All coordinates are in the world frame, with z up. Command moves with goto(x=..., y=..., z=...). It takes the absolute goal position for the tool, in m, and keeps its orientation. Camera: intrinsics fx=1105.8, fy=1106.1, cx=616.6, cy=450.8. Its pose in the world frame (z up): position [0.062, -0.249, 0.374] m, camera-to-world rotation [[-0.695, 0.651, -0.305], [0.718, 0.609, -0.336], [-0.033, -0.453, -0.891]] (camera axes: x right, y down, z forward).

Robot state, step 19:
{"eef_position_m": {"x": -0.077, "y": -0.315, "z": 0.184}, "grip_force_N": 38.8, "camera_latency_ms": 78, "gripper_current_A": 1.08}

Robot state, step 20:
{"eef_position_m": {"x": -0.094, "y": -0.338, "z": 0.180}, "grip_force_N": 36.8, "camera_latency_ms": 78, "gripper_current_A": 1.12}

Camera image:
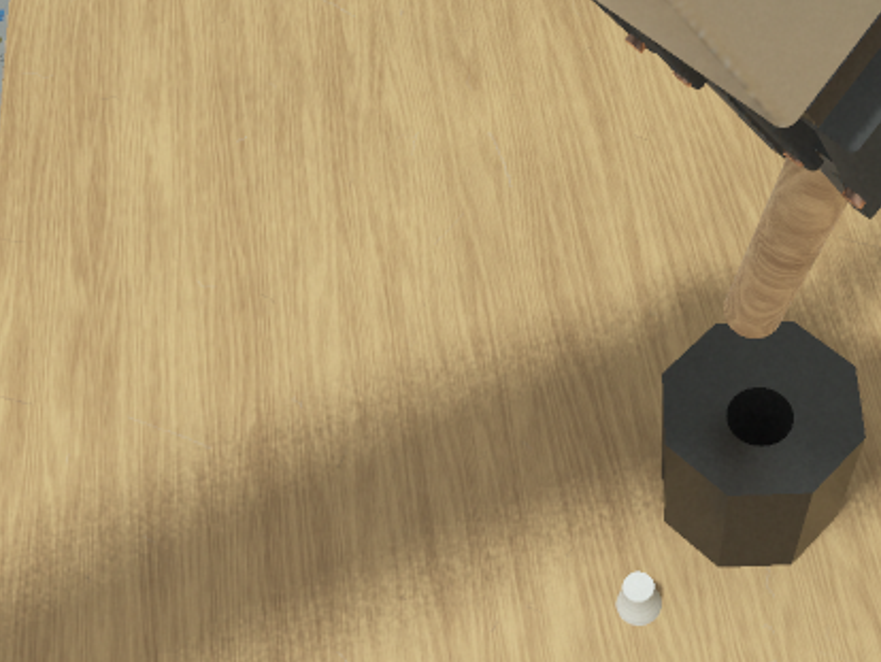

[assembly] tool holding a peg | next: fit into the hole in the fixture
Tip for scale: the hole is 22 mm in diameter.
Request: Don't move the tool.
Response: goto(x=-0.094, y=-0.338, z=0.180)
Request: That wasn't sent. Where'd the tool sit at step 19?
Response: {"x": -0.077, "y": -0.315, "z": 0.184}
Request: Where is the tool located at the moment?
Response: {"x": -0.094, "y": -0.338, "z": 0.180}
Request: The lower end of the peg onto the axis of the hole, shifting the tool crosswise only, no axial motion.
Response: goto(x=-0.087, y=-0.325, z=0.180)
